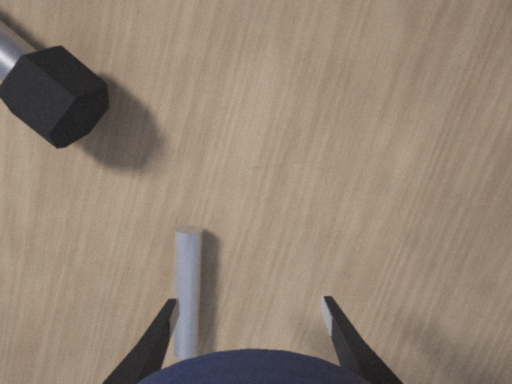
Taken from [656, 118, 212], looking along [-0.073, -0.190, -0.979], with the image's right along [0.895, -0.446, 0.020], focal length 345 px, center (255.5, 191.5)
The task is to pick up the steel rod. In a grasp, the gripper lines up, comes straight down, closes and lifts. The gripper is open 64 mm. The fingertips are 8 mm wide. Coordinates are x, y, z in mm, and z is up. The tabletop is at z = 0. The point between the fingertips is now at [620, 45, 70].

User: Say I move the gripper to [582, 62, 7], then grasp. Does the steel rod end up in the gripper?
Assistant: Yes
